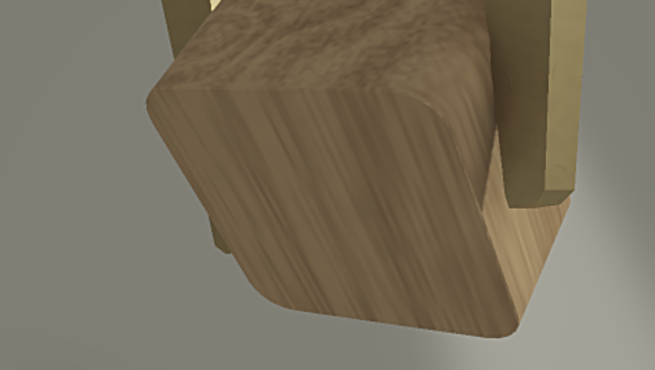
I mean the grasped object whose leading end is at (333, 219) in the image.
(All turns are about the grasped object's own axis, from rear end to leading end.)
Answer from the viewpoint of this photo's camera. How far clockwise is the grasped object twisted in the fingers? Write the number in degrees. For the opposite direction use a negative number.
18
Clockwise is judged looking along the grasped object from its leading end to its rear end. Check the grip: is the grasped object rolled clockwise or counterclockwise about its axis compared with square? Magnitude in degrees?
clockwise, 18 deg
